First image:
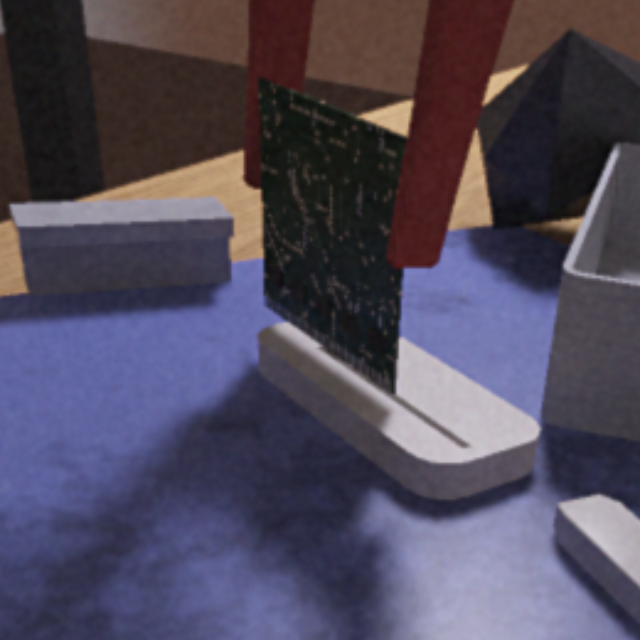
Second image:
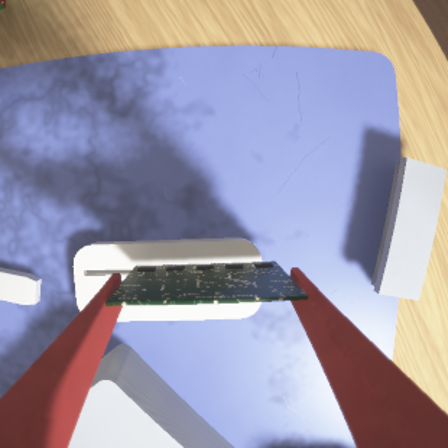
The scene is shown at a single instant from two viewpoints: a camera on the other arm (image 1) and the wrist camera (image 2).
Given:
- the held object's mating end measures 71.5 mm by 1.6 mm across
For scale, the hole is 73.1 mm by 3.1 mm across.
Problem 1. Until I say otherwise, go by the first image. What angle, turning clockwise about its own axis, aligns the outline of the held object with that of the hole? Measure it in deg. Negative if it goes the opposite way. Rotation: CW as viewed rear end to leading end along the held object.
0
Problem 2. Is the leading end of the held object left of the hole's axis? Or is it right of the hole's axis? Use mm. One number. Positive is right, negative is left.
-19
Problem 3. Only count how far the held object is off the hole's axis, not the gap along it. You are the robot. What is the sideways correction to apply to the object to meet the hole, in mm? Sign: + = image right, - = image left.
+19 mm
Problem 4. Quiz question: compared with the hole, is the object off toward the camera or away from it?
Away from it
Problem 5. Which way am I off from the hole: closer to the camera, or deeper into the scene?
Deeper into the scene.
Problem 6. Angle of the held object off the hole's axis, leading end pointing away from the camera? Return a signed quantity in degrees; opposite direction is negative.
0
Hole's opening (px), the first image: [388, 393]
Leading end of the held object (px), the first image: [325, 346]
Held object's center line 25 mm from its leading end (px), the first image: [326, 264]
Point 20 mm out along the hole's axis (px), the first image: [391, 326]
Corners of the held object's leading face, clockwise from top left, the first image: [266, 307], [270, 307], [393, 391], [388, 392]
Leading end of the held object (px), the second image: [205, 265]
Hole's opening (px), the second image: [151, 271]
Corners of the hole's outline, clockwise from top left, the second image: [83, 270], [221, 266], [221, 272], [84, 276]
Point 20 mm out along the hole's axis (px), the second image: [145, 280]
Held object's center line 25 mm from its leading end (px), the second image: [205, 275]
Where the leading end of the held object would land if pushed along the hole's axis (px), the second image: [205, 263]
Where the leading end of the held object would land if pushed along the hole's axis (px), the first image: [325, 358]
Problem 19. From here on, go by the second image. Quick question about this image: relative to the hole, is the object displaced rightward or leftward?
It's displaced rightward.
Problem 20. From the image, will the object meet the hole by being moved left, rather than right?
Yes
